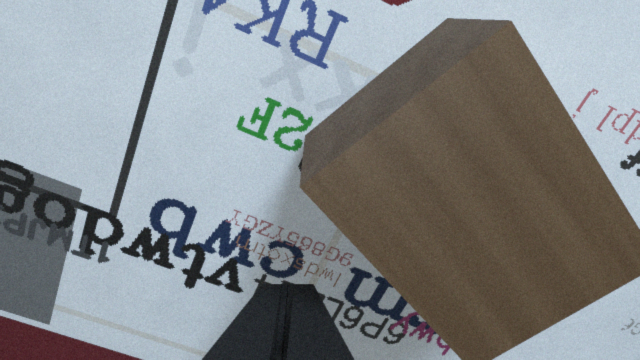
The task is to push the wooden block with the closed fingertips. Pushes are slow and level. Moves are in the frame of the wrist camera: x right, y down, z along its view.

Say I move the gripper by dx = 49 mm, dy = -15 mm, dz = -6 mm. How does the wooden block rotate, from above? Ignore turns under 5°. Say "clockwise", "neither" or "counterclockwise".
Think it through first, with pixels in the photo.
The push goes from [288, 294] to [436, 255].
In the photo, it goes mostly right.
The center of mass is at [459, 191]. Projected to the push's height, it's at [450, 180].
The push's line passes below the center of mass.
Pushing right, below the center of mass, turns it counterclockwise.
Answer: counterclockwise
